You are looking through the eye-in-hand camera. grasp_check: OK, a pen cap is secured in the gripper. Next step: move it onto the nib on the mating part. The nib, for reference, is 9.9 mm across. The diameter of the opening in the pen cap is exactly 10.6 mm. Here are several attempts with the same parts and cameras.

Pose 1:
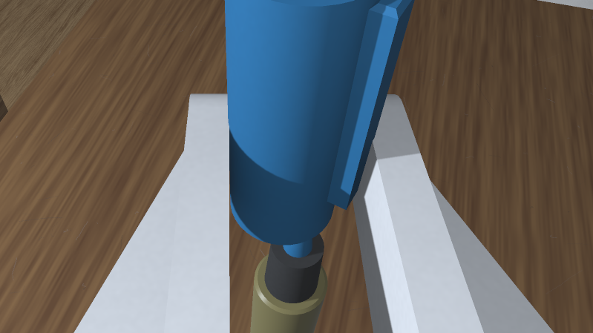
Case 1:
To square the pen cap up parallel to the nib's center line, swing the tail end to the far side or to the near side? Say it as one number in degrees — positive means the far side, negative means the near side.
0
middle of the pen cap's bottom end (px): (281, 201)
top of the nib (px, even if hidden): (302, 217)

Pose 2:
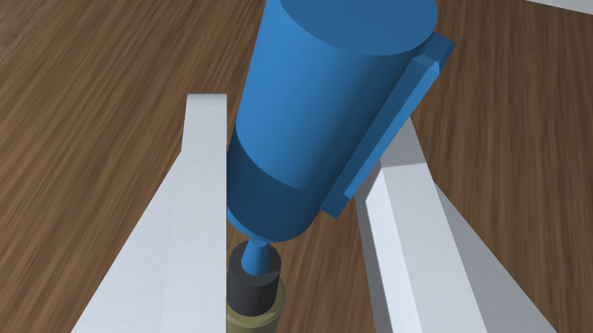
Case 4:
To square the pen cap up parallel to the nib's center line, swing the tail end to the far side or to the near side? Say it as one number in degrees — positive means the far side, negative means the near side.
4
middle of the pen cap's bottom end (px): (268, 196)
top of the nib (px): (259, 238)

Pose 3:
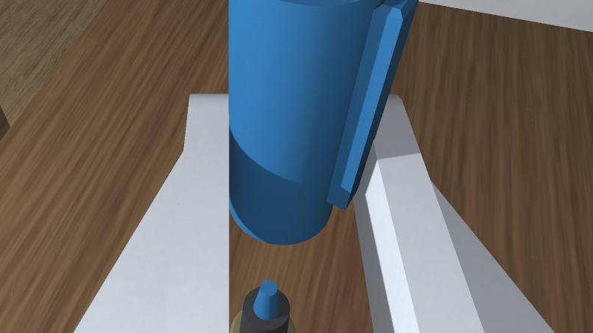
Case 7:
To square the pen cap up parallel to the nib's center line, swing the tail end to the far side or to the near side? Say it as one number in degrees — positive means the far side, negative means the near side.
0
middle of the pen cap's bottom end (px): (280, 202)
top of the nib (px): (269, 288)

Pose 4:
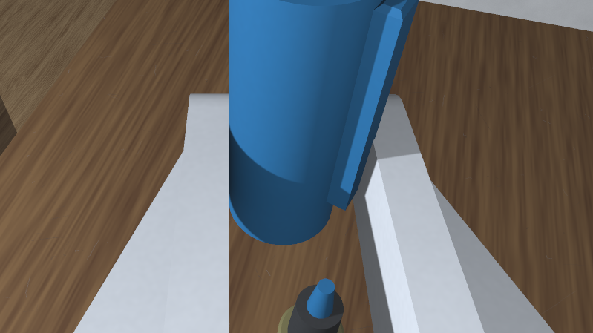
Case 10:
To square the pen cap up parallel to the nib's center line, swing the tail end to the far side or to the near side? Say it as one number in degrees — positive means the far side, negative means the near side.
0
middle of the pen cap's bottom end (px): (280, 202)
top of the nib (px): (326, 286)

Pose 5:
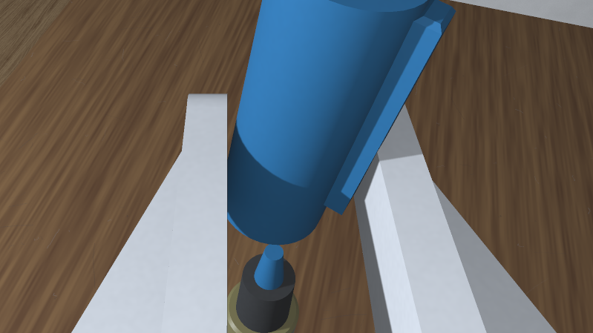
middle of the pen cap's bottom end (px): (270, 201)
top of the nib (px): (274, 251)

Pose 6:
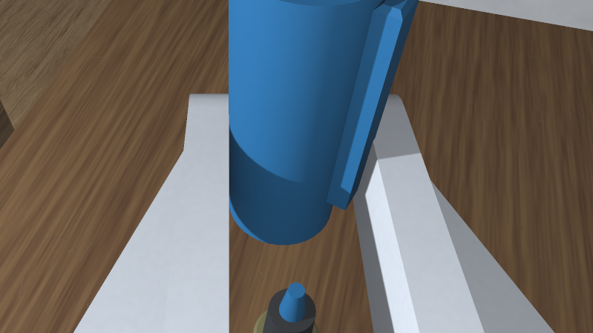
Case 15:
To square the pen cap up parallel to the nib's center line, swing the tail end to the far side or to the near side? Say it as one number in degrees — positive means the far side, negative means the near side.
0
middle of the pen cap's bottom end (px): (280, 202)
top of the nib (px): (296, 290)
